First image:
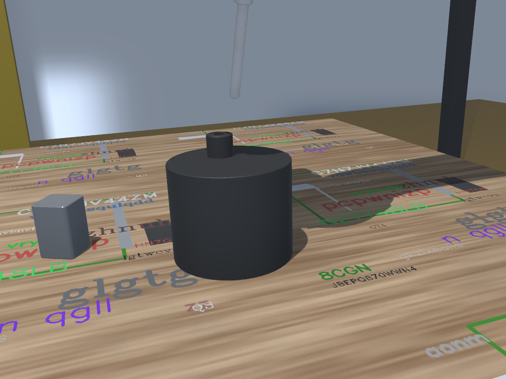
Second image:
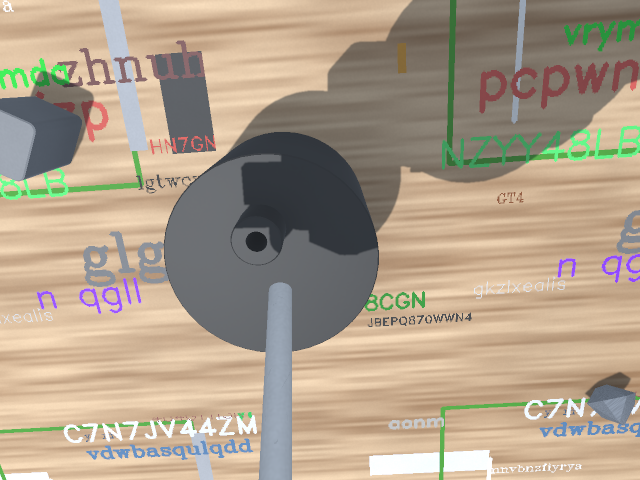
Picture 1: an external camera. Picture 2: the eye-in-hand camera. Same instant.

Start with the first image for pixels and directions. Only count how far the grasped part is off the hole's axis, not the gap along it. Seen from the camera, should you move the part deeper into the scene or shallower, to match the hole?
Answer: Deeper

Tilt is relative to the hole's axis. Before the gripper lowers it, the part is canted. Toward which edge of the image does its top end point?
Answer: Right

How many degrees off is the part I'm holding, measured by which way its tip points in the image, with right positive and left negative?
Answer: -7°

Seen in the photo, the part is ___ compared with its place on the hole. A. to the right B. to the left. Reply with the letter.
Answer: A

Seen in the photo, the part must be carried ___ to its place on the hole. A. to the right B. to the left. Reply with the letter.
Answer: B

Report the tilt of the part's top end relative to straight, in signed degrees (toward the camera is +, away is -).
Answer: +19°

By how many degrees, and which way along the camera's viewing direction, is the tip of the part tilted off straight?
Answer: 19° away from the camera

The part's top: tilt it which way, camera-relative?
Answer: Away from the camera.
